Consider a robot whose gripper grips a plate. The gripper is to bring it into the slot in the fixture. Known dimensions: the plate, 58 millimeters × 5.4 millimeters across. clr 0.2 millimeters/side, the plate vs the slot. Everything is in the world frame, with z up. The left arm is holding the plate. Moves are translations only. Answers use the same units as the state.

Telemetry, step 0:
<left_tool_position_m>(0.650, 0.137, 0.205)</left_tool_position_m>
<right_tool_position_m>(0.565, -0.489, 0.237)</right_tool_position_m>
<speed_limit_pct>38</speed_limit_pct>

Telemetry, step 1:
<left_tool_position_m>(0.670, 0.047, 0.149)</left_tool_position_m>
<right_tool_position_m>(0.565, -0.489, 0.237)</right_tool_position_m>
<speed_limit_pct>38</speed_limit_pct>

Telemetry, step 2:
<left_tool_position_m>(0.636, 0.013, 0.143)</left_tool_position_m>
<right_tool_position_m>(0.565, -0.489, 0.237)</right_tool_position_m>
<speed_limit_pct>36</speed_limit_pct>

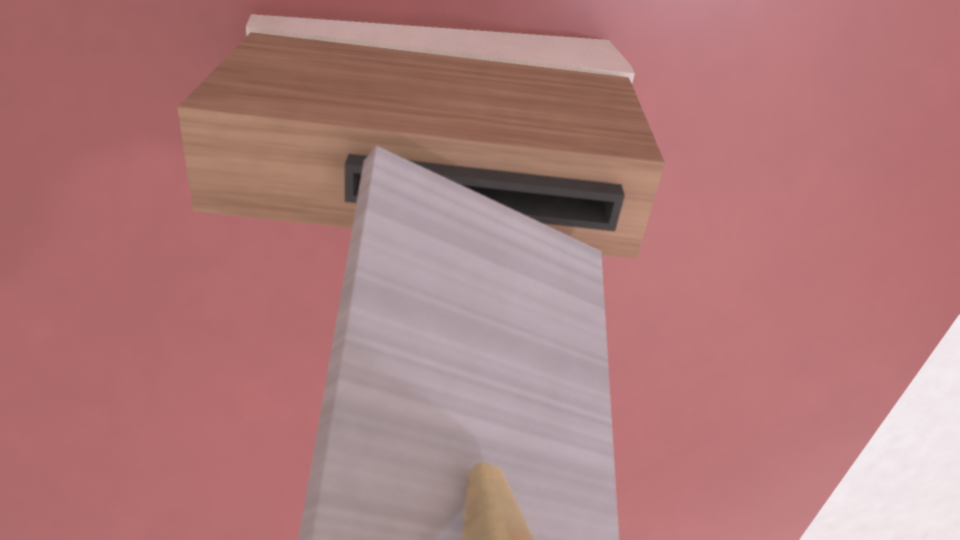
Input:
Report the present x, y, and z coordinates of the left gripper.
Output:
(0.636, 0.013, 0.143)
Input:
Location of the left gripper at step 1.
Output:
(0.670, 0.047, 0.149)
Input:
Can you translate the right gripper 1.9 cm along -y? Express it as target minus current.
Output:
(0.000, -0.019, 0.000)
